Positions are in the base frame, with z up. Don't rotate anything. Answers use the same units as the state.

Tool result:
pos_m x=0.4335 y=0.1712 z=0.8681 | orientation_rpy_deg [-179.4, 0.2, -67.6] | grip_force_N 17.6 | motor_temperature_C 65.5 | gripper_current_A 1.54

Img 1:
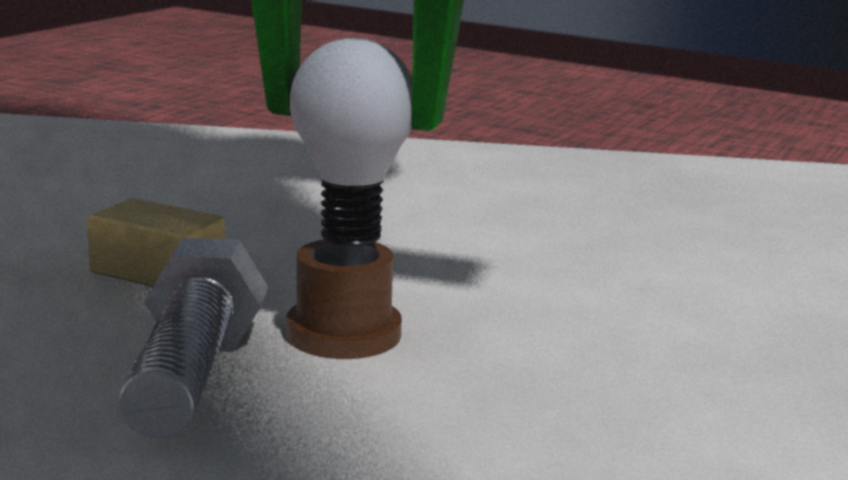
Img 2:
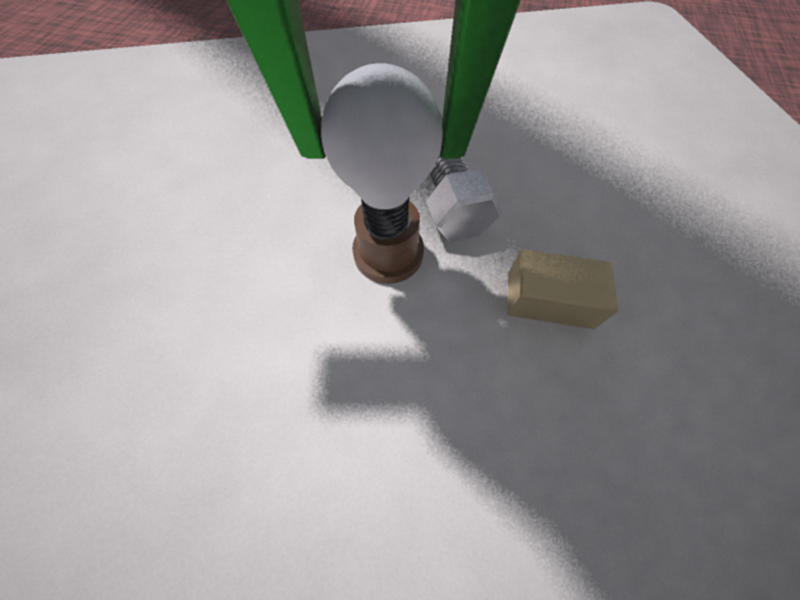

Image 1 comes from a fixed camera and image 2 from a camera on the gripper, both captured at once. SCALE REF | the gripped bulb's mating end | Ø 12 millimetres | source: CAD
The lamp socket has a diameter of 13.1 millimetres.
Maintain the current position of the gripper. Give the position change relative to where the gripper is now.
x=0.0000 y=0.0000 z=0.0000
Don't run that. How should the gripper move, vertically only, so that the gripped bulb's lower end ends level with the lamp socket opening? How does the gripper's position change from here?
x=0.0000 y=0.0000 z=-0.0024
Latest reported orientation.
[-179.4, 0.2, -67.6]
